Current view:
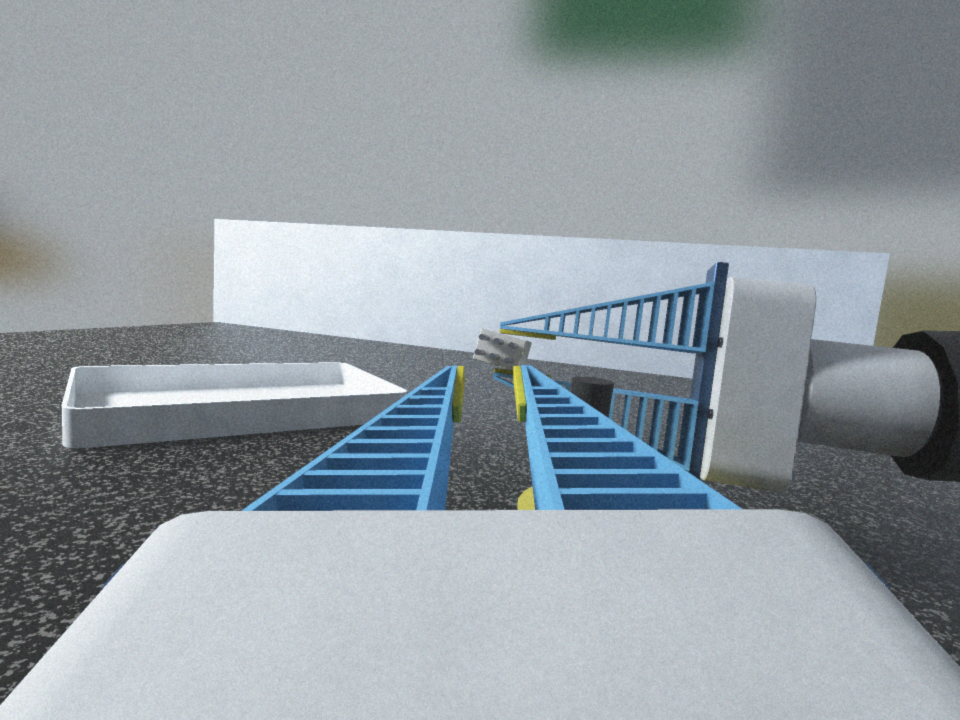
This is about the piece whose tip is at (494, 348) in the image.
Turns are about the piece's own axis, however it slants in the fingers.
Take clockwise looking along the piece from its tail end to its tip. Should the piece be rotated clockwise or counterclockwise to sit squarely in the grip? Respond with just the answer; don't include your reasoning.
Clockwise
